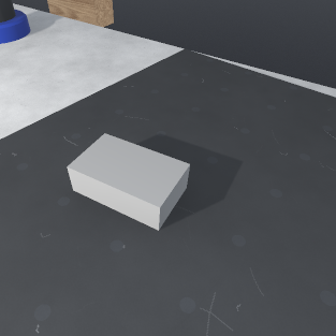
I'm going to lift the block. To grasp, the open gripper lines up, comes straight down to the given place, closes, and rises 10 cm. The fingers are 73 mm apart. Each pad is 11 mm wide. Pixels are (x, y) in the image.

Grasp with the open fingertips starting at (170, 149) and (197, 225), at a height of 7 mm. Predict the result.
A finger catches its edge, and pushes it aside.
